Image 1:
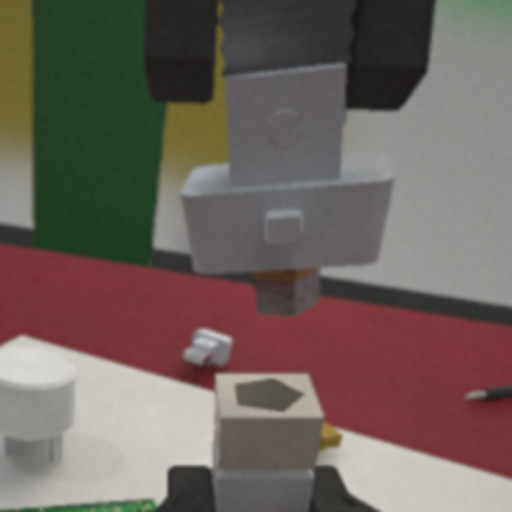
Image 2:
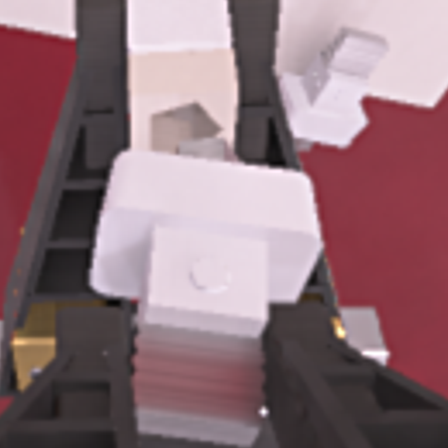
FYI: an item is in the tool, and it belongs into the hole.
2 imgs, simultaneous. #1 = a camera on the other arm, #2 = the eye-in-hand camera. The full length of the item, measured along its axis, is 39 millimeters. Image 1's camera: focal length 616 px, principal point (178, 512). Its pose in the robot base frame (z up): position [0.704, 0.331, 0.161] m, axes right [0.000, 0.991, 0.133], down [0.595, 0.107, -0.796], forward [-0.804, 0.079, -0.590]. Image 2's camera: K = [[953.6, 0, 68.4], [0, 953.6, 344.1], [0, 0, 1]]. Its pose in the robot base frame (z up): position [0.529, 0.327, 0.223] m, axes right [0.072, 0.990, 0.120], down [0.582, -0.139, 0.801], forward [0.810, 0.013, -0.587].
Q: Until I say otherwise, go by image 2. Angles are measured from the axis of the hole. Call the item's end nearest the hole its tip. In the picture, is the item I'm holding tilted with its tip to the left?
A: No
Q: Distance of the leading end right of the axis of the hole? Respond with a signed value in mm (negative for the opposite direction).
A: 2.7
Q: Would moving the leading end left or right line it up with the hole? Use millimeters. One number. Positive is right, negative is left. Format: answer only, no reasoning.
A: -2.7
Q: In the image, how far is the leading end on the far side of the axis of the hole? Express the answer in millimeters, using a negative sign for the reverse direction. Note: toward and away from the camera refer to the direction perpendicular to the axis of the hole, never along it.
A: -5.5
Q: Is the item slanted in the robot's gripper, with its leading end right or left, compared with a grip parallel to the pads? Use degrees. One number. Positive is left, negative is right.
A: -7
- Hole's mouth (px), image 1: (266, 394)
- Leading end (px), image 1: (284, 305)
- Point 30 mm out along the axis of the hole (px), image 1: (289, 163)
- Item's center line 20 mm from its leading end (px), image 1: (285, 145)
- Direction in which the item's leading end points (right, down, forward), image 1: [0.10, 0.77, 0.63]
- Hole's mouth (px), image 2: (182, 131)
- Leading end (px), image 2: (205, 159)
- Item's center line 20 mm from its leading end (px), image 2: (199, 285)
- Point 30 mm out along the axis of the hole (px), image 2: (196, 304)
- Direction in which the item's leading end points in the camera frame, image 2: [0.11, -0.84, 0.53]
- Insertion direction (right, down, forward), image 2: [0.01, -0.83, 0.56]
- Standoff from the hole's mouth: 11.2 mm
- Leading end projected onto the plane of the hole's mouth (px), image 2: (200, 99)
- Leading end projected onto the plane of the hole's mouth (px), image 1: (276, 376)
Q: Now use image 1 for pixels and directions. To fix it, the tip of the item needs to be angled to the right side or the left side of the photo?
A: It needs to be angled to the left side.
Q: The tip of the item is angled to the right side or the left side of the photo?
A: It is angled to the right side.
